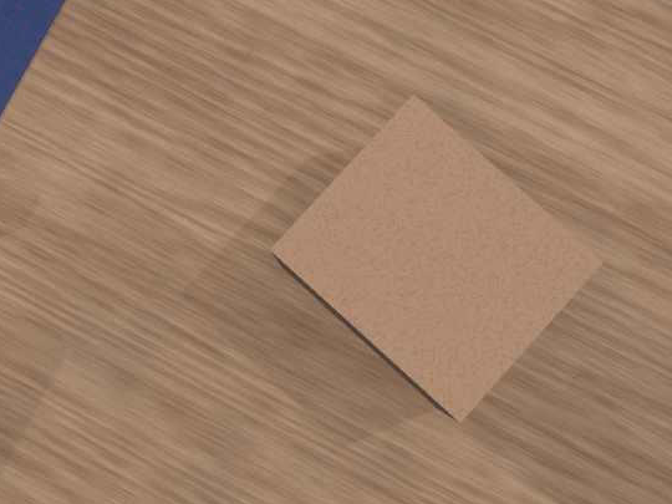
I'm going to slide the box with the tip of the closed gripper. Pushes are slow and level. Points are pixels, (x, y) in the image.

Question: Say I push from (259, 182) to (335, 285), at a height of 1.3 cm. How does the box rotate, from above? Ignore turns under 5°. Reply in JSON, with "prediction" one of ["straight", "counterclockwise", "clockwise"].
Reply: {"prediction": "counterclockwise"}
